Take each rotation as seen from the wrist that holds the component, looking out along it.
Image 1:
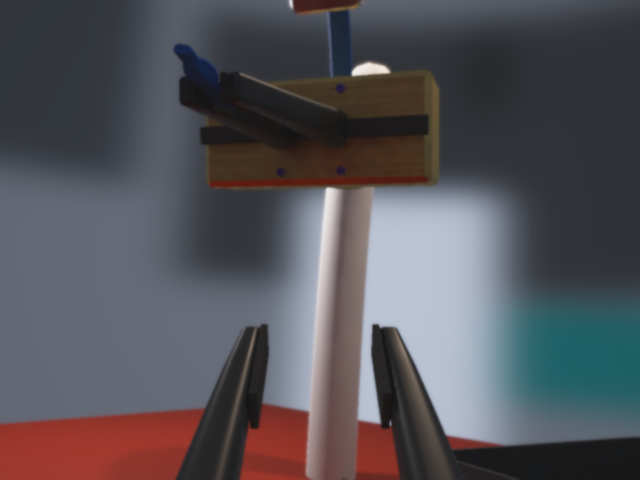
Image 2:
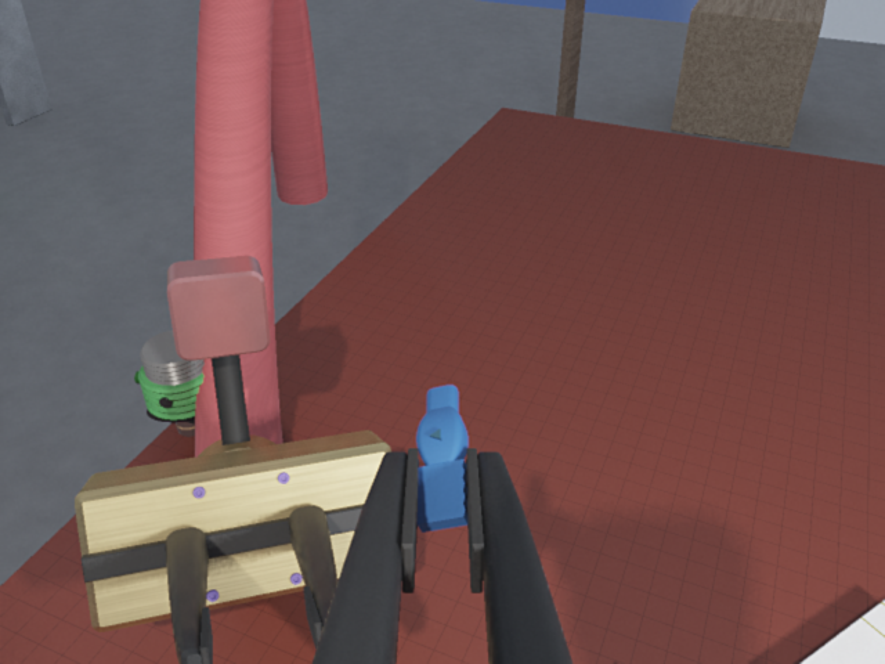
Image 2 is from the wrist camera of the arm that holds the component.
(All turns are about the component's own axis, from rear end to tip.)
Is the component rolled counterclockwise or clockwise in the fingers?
counterclockwise
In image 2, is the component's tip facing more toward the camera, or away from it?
away
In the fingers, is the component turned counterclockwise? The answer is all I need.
yes
